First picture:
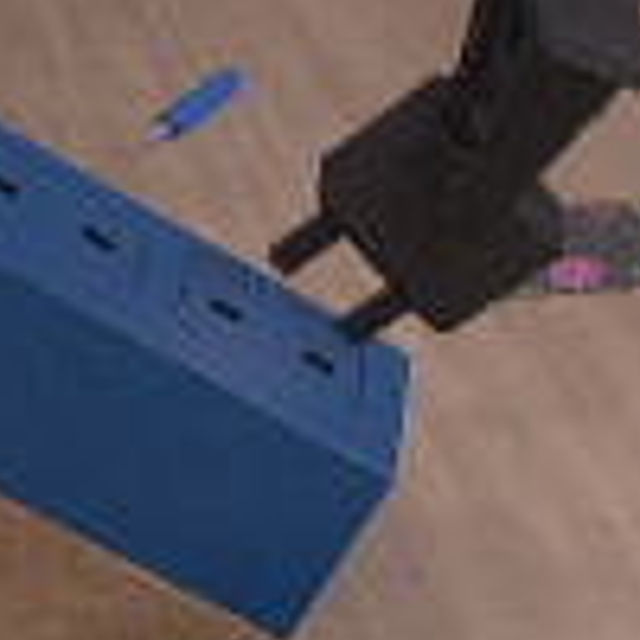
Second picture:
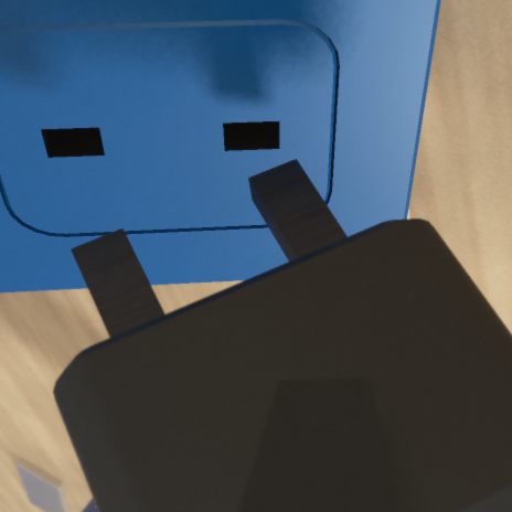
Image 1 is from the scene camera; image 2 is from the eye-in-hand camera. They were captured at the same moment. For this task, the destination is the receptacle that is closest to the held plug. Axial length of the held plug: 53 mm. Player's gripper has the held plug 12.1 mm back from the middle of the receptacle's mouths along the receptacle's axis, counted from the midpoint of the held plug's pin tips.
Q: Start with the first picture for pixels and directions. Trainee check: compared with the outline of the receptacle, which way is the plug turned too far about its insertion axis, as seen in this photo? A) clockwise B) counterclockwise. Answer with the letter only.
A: B
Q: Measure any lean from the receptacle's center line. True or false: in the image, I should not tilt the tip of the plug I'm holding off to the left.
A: True
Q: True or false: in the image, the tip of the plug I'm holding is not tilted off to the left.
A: False
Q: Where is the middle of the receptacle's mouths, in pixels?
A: (272, 336)
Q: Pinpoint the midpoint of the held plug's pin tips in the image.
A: (311, 299)
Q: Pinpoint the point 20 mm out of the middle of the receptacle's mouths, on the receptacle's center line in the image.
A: (317, 263)
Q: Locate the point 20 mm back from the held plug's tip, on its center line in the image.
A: (384, 248)
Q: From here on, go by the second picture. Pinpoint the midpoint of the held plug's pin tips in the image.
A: (187, 211)
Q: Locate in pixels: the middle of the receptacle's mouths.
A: (163, 139)
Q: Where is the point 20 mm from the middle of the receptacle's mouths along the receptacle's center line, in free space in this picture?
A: (163, 262)
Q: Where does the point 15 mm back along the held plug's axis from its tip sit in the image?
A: (238, 303)
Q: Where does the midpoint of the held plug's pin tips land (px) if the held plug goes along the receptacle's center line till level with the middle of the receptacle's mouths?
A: (186, 139)
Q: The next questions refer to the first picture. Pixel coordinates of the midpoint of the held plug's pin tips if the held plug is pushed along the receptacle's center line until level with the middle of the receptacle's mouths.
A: (284, 343)
